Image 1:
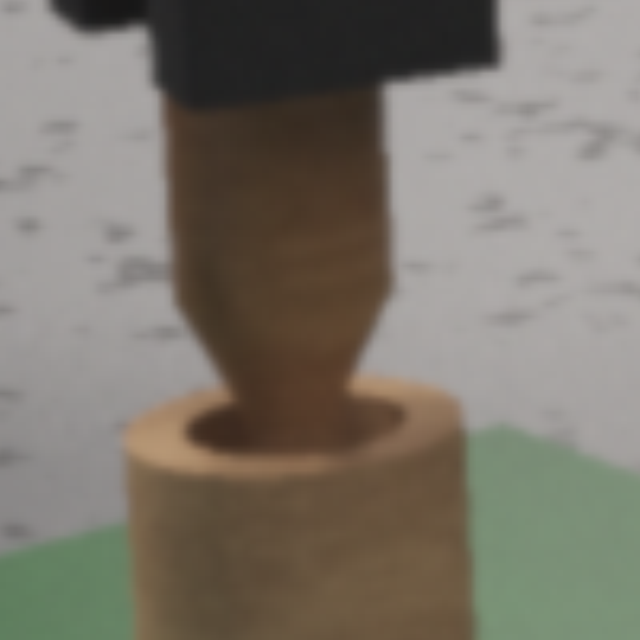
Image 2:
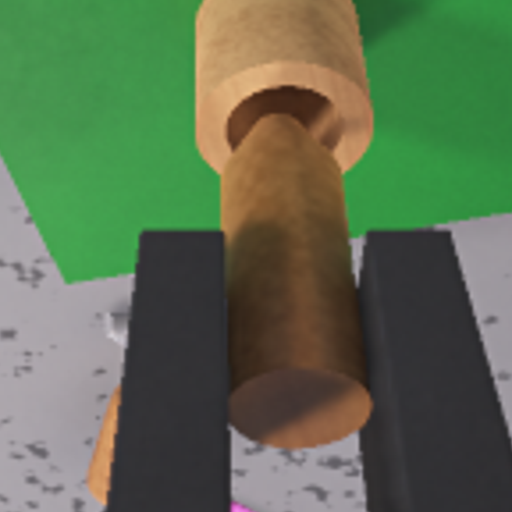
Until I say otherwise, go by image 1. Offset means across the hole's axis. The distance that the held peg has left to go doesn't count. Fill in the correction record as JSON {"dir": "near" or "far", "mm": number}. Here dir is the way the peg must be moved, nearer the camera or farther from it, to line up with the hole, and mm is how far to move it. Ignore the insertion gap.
{"dir": "near", "mm": 0.9}
